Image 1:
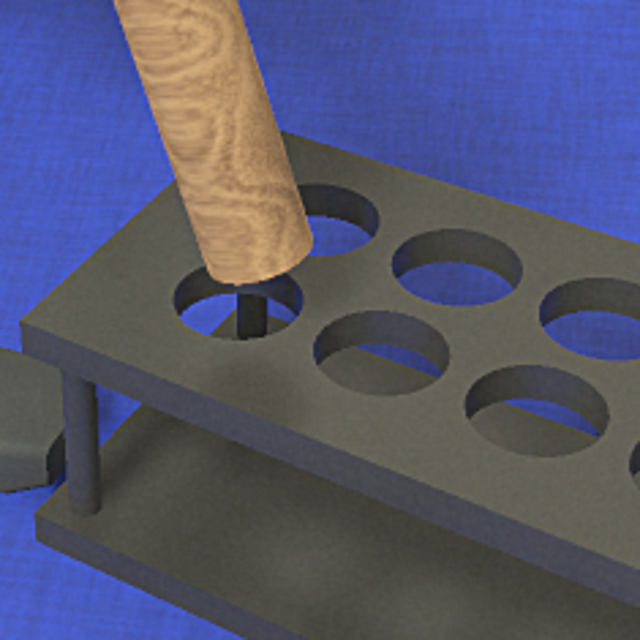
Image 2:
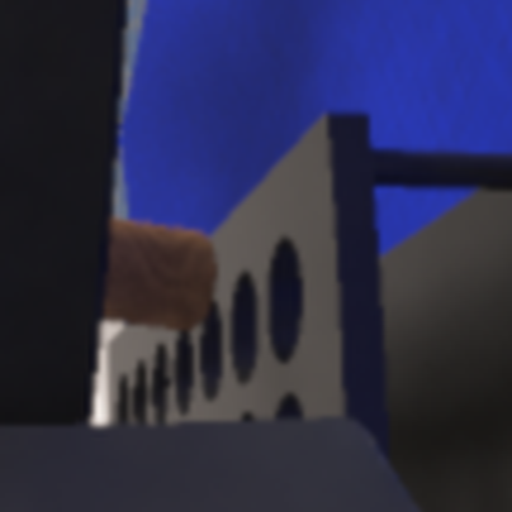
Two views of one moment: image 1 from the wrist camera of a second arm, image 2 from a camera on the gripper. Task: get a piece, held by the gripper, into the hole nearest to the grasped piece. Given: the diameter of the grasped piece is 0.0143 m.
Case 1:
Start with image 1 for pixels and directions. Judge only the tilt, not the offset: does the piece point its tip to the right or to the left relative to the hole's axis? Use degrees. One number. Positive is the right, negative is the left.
17
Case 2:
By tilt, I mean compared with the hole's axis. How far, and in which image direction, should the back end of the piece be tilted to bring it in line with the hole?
17° to the right
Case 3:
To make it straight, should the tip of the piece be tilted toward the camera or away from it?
The tip should be tilted 8° away from the camera.
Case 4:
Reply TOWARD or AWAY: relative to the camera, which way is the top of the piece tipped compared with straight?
AWAY
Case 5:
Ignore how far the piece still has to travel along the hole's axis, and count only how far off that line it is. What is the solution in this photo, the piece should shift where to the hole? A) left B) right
A
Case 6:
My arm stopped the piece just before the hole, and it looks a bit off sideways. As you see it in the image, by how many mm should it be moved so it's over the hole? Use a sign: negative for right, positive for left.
+2.8 mm
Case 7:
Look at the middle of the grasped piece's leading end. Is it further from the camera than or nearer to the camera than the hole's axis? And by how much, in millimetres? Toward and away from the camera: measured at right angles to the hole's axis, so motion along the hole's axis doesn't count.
nearer, 6.0 mm
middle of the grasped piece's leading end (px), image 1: (260, 253)
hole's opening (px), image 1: (238, 299)
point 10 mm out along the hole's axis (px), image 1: (238, 240)
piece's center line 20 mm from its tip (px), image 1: (215, 120)
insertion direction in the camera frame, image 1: [0.07, 0.78, 0.63]
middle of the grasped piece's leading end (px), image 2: (190, 280)
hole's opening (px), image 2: (284, 300)
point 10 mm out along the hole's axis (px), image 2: (215, 299)
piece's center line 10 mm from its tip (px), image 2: (129, 272)
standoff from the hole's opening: 12.3 mm
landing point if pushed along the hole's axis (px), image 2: (272, 282)
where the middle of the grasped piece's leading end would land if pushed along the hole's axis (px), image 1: (258, 326)
